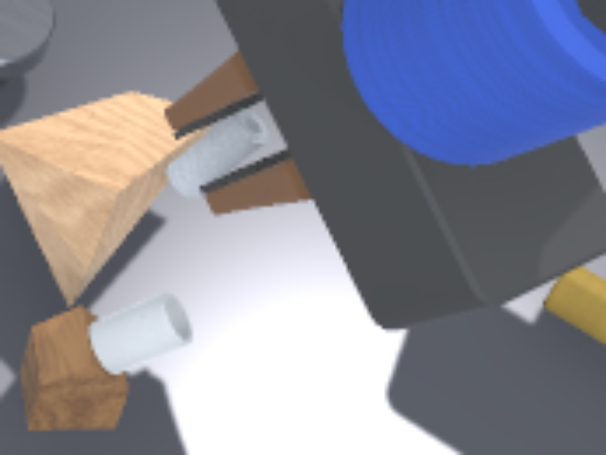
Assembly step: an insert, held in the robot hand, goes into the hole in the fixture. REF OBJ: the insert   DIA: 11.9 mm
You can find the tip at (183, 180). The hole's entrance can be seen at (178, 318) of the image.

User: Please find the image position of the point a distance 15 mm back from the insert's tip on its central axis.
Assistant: (219, 151)

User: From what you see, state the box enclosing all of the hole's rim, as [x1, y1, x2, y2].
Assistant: [166, 297, 190, 338]

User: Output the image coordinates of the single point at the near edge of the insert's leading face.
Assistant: (173, 185)

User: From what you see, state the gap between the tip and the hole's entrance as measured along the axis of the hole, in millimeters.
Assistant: 11.1

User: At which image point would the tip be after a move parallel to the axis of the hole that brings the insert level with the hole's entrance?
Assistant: (149, 196)

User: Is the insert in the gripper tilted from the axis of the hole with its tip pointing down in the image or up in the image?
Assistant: Down

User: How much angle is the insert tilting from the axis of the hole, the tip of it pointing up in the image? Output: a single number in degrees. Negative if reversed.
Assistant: -12

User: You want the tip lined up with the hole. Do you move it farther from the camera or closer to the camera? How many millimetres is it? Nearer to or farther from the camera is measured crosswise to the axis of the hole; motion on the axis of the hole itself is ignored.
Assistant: Hard to tell from this view: somewhere between 29.0 mm closer and 18.0 mm closer. A closer look or another angle would help.

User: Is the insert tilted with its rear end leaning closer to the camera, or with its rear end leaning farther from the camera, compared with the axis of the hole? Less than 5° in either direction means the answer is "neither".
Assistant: Closer

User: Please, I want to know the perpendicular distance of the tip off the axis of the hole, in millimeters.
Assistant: 39.4
